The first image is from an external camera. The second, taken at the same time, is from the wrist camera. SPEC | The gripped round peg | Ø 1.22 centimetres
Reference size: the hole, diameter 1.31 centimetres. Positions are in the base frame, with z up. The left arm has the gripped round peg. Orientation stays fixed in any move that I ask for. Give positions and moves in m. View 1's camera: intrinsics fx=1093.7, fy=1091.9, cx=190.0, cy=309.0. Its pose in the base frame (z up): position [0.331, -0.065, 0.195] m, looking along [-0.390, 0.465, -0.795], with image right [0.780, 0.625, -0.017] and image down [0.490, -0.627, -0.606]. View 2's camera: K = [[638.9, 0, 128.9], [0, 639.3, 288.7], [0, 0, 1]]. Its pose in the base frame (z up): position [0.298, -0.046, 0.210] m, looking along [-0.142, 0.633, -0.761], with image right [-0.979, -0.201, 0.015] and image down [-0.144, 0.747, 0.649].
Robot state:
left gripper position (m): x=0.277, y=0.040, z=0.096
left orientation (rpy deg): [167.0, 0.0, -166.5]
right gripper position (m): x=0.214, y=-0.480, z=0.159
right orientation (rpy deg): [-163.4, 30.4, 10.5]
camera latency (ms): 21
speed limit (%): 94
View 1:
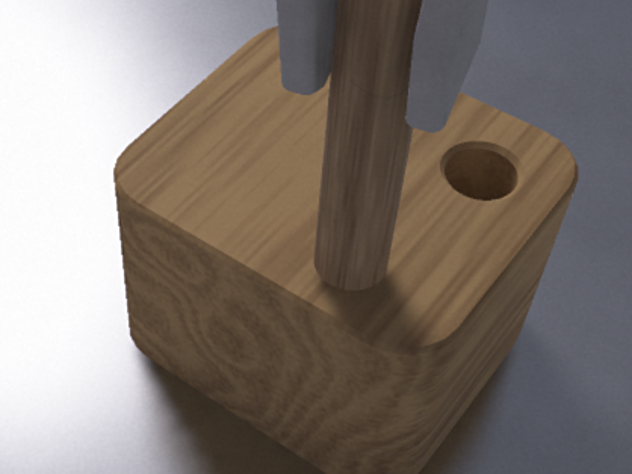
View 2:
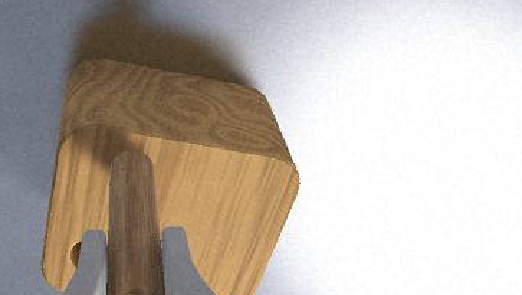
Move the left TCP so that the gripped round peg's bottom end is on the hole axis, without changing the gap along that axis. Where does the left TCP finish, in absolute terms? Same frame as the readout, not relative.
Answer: x=0.283, y=0.074, z=0.096
